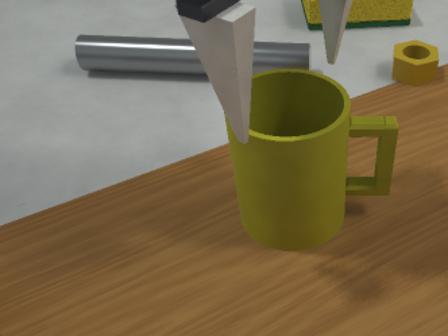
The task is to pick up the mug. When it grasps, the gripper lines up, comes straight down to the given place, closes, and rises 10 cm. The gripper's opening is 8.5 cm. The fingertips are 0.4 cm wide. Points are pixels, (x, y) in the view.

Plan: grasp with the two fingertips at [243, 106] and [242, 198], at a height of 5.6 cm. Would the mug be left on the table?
Yes.
